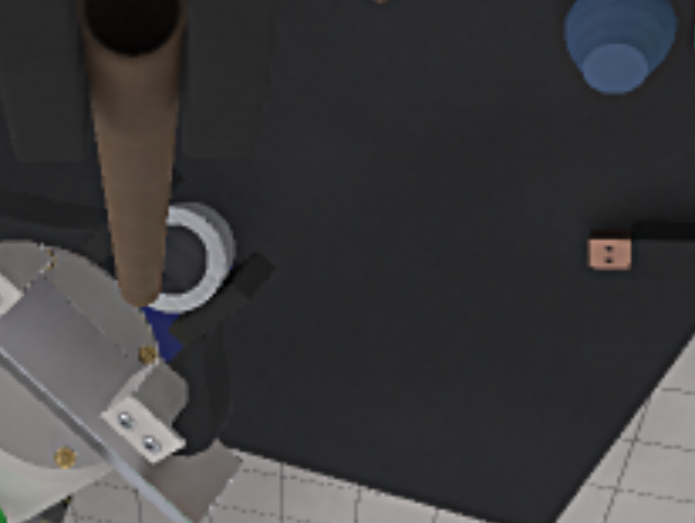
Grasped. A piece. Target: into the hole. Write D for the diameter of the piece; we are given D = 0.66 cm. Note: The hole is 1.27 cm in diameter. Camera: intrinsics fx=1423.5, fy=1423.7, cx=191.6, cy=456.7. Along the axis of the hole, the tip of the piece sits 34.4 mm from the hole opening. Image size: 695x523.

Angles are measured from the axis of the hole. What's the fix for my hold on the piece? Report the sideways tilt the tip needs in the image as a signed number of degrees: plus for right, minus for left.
6°

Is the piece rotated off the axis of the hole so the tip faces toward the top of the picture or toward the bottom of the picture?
Down
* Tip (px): [140, 285]
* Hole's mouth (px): [172, 259]
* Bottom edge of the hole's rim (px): [172, 295]
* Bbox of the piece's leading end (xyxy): [118, 264, 161, 307]
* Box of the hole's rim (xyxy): [137, 223, 208, 295]
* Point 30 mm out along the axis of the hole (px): [155, 272]
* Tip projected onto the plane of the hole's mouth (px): [162, 270]
